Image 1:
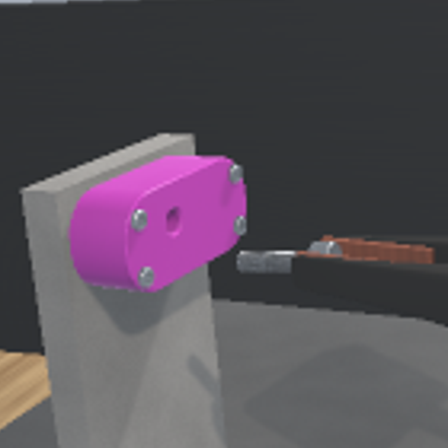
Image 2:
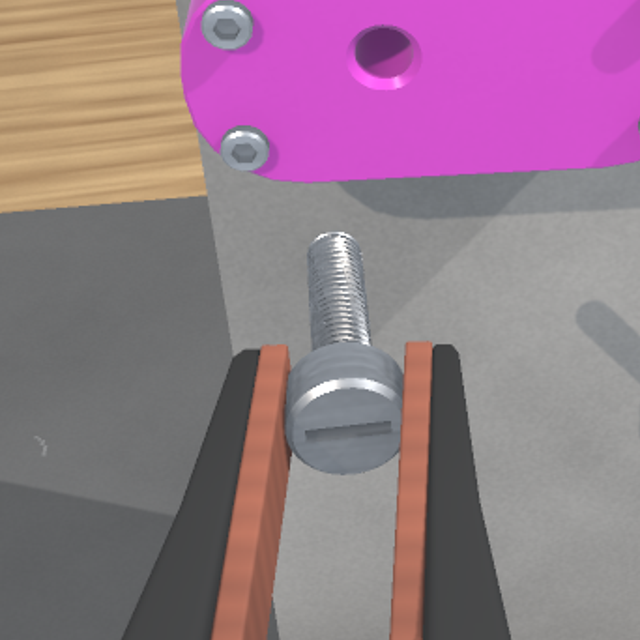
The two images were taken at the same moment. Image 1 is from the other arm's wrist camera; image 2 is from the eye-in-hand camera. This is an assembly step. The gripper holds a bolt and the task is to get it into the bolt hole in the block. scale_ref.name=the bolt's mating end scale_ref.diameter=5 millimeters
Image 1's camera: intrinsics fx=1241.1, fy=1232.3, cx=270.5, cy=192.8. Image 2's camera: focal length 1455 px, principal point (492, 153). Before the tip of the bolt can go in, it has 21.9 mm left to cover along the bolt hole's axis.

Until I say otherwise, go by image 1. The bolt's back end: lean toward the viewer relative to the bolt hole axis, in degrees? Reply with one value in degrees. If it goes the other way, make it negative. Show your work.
If it were straight, the bolt would be seen about 59° from end-on
It's seen about 61° from end-on
Its back end leans 61 - 59 = 2° away from the viewer, so its tip points toward the viewer
Answer: -2
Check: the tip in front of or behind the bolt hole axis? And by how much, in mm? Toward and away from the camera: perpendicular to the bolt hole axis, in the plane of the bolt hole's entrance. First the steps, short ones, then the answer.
Image 1: tip at (241, 262), bolt hole at (174, 221)
Image 2: tip at (334, 252), bolt hole at (384, 58)
Let g be the gap along the axis, d the offset away from image 1's camera, and s the offset downward in image 1
s ≈ 8.4 mm
In image 1 it looks 16.7 mm out along the axis: 0.82 g + 0.57 d - 0.01 s = 16.7
In image 2 it looks -4.5 mm across the axis (right is positive): 0.96 d - 0.29 s = -4.5
Solving: g = 22.0 mm, d = -2.2 mm
Answer: 2.2 mm in front
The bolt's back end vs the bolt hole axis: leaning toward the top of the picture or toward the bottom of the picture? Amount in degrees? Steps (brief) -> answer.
Tip at (241, 262)
10 mm back along its center line: (279, 261)
If it were straight, that would be at (278, 266)
The difference has a component of 4.1 px toward the top of the picture
At about 4.24 px/mm, that's 4.1 / 4.24 = 1.0 mm
Its back end leans asin(1.0 / 10) = 6° that way, so its tip points toward the bottom of the picture
Answer: 6 deg up
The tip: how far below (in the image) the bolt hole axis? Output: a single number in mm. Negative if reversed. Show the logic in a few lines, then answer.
Tip at (241, 262), bolt hole at (174, 221)
Gap along the axis ≈ 21.9 mm
Pushed straight in, it lands at (166, 254)
Its miss has a component of 33.9 px toward the bottom of the picture
Scale that way ≈ 4.01 px/mm
Offset = 33.9 / 4.01 = 8.5 mm
Answer: 8.5
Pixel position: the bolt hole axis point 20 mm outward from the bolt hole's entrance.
(243, 227)
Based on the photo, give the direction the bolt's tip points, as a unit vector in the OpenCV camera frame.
[-0.89, 0.03, 0.46]
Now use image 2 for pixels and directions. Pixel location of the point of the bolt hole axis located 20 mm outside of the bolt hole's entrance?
(383, 173)
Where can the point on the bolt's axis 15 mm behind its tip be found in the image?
(342, 354)
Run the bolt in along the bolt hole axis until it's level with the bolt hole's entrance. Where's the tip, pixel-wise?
(340, 120)
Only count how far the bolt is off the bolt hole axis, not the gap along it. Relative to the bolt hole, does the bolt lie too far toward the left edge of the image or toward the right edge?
It lies too far toward the left edge.
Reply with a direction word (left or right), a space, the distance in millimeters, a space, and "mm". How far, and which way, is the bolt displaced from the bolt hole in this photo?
left 4.2 mm
